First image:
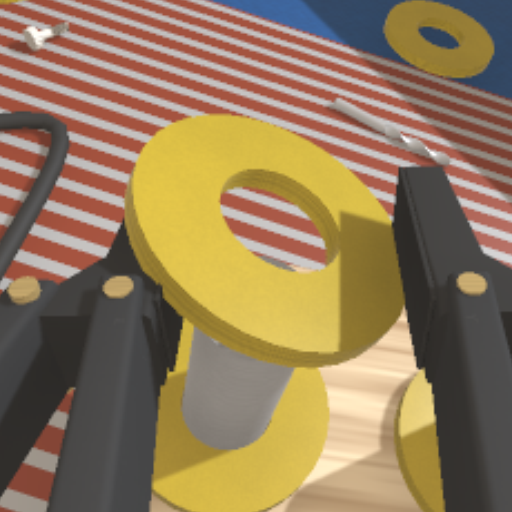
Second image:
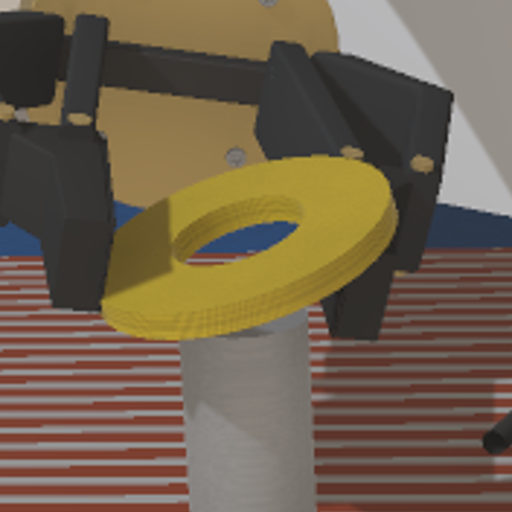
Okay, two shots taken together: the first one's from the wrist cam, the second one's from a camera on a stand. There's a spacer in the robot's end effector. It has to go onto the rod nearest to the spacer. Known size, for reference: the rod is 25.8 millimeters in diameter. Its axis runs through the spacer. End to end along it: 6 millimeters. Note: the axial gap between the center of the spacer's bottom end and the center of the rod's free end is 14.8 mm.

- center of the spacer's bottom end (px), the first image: [269, 235]
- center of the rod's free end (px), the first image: [258, 305]
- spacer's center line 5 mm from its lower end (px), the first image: [280, 219]
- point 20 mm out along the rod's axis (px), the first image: [274, 253]
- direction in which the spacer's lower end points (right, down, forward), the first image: [-0.45, 0.64, 0.62]
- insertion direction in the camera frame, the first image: [-0.20, 0.61, 0.77]
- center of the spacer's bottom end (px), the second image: [246, 255]
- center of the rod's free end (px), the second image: [243, 316]
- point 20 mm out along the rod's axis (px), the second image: [237, 219]
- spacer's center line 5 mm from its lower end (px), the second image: [238, 233]
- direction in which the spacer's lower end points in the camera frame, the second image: [0.29, 0.86, 0.42]
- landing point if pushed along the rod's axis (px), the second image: [250, 329]
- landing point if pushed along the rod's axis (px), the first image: [258, 273]
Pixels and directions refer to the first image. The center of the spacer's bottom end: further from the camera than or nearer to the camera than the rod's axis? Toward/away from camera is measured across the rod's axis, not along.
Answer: further
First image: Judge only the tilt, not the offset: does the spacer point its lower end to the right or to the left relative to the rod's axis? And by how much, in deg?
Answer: left, 13.7°
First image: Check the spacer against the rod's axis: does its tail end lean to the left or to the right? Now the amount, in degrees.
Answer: right, 13.7°
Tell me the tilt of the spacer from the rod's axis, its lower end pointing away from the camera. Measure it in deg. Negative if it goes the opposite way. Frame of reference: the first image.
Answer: -10.3
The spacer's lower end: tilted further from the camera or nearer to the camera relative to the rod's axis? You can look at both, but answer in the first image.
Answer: nearer
